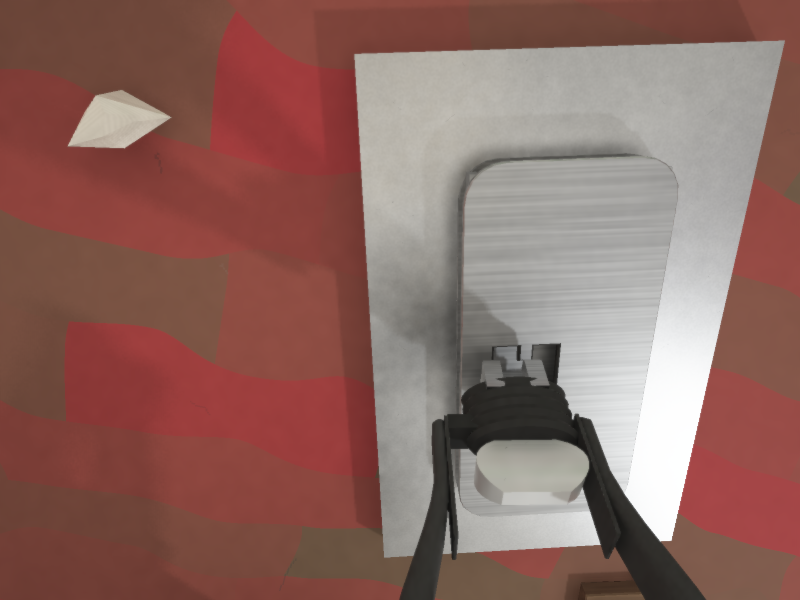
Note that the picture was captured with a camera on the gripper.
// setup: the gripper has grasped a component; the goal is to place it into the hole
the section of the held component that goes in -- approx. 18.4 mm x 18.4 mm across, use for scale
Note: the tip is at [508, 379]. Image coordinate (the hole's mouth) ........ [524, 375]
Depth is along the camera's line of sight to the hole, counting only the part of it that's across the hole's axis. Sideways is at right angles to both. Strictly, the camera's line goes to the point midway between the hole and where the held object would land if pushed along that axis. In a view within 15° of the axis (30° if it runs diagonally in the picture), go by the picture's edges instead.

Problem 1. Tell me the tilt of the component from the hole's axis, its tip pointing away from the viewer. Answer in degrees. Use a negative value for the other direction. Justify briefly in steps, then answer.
Tip at [508, 379]
30 mm back along its center line: [526, 459]
If it were straight, that would be at [536, 436]
The difference has a component of 20.1 px away from the viewer
At about 2.96 px/mm, that's 20.1 / 2.96 = 6.8 mm
Its back end leans asin(6.8 / 30) = 13° that way, so its tip points toward the viewer
So: -13

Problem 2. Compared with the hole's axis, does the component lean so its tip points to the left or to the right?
Right

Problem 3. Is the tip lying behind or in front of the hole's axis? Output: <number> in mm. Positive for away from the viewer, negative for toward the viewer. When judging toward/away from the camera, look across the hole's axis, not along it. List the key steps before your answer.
Tip at [508, 379], hole at [524, 375]
Gap along the axis ≈ 3.0 mm
Pushed straight in, it lands at [506, 374]
Its miss has a component of 8.6 px toward the viewer
Scale that way ≈ 2.59 px/mm
Offset = 8.6 / 2.59 = 3.3 mm
So: -3.3

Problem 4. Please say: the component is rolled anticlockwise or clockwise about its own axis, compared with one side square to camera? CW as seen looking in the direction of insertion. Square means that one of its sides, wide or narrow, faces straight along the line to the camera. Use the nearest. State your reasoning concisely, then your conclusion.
Across its tip, its midline runs from [481, 379] to [535, 378]
Square to the camera, that would run from [481, 384] to [535, 373]
So it's rolled about 15° clockwise
So: Clockwise

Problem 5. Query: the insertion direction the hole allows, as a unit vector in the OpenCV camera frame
[-0.04, -0.37, 0.93]

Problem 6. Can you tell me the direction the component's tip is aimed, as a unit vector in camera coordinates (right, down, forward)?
[0.00, -0.61, 0.79]

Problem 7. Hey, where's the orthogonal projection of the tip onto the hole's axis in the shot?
[527, 379]
